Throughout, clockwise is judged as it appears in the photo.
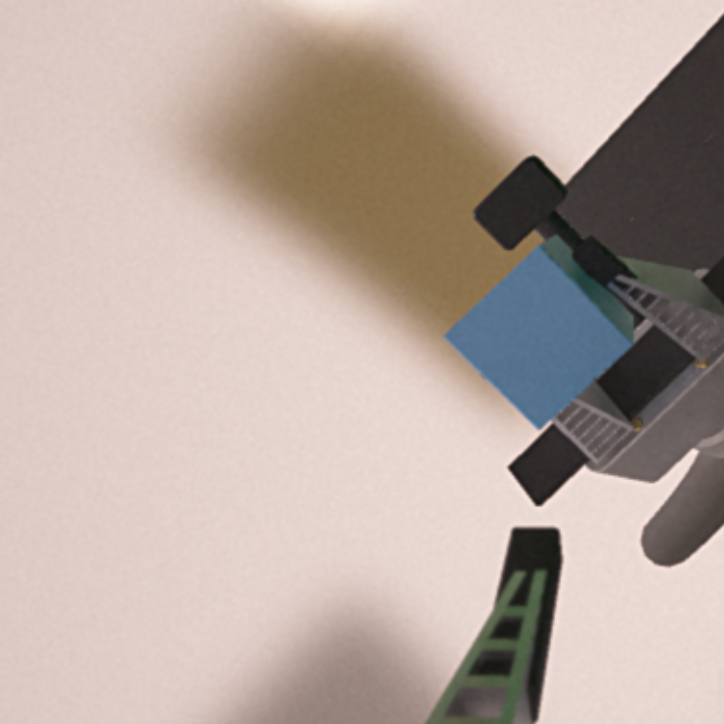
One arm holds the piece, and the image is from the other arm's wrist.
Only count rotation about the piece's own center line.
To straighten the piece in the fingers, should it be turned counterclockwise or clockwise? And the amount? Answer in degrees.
Counterclockwise, 1.7 deg

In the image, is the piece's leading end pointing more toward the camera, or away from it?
Toward
